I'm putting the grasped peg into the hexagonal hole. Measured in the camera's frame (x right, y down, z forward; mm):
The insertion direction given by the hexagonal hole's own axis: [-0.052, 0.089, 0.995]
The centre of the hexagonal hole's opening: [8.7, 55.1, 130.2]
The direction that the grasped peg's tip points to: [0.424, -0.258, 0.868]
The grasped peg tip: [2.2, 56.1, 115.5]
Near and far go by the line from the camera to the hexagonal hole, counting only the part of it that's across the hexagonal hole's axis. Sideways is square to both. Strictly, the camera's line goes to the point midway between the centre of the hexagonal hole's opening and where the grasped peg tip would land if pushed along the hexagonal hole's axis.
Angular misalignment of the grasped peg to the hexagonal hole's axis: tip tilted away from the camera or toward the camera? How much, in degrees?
Toward, 13.7°

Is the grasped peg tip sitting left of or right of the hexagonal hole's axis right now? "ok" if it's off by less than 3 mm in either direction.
Left

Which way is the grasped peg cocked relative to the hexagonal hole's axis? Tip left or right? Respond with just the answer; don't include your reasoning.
Right
